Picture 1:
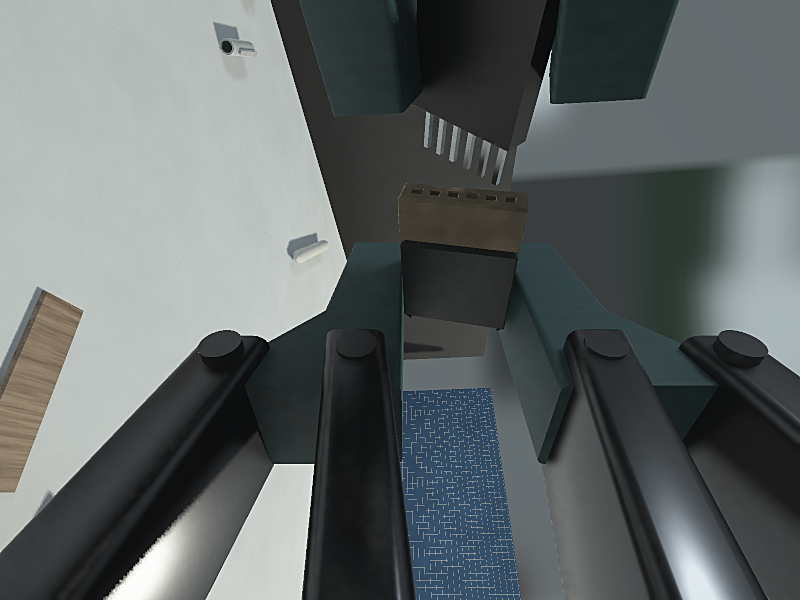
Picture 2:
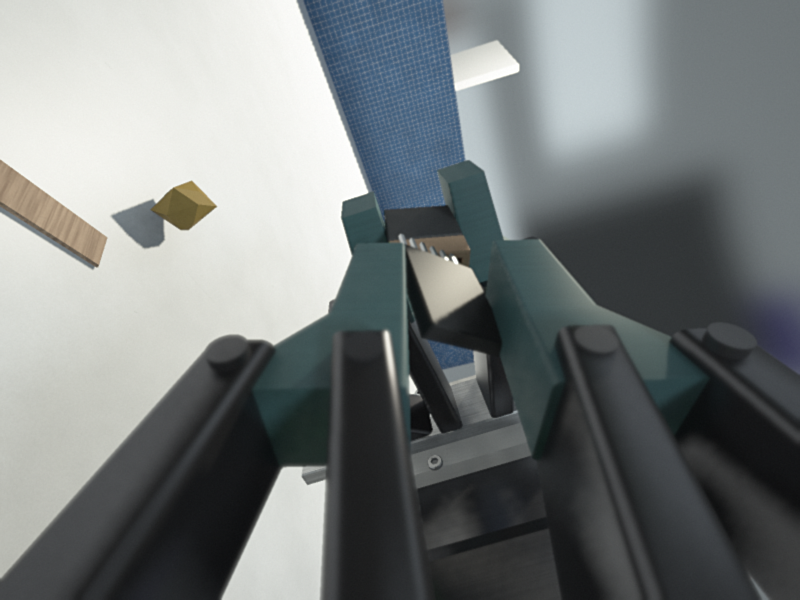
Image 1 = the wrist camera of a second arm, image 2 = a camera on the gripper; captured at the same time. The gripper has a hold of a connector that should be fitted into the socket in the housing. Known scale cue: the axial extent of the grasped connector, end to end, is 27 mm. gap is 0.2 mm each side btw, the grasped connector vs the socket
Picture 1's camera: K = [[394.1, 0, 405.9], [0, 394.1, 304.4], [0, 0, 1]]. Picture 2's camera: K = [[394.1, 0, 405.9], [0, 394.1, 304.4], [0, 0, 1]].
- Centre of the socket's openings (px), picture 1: (462, 194)
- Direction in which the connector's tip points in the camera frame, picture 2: [-0.21, -0.68, 0.70]
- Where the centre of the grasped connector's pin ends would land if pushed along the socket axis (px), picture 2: (425, 241)
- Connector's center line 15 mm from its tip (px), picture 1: (478, 43)
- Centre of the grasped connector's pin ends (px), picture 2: (426, 245)
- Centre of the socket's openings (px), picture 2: (431, 262)
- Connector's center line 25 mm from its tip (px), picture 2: (465, 334)
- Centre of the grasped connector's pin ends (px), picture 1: (459, 163)

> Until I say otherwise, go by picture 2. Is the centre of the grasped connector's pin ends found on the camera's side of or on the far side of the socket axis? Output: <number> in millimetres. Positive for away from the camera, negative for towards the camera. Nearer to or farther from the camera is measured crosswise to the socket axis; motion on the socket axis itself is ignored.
-5.6
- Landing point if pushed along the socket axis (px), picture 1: (458, 175)

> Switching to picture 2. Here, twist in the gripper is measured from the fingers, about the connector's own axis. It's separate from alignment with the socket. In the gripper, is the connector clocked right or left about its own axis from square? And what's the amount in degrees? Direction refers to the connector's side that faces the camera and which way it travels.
Right, 32 degrees
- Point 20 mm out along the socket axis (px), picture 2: (450, 323)

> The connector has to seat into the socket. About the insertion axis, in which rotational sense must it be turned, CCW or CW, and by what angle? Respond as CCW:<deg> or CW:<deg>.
CCW:32

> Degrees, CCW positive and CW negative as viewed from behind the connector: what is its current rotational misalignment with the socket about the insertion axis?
-32°
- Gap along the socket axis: 1.7 mm
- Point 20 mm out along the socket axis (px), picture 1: (475, 13)

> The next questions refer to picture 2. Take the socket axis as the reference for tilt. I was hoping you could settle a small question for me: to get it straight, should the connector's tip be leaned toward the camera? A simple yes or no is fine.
No
